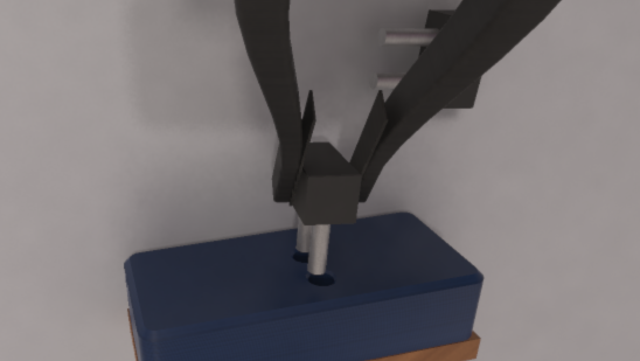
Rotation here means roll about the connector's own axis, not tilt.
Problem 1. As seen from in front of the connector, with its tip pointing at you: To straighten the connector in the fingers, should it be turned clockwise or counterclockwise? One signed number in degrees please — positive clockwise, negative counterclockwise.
-6

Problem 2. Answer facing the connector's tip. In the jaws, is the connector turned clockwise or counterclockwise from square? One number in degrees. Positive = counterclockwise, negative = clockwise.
-6
